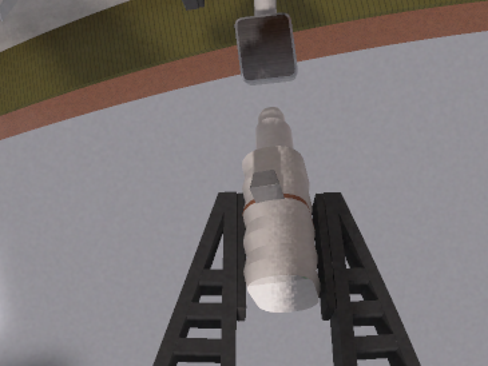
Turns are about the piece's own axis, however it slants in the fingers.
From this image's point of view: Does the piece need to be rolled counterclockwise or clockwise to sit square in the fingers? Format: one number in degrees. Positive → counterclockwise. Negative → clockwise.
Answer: -16
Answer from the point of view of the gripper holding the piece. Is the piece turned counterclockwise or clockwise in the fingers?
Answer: counterclockwise
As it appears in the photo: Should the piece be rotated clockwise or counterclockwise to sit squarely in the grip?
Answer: clockwise
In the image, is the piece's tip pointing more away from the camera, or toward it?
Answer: away
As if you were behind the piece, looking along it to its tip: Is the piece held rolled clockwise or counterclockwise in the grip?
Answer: counterclockwise
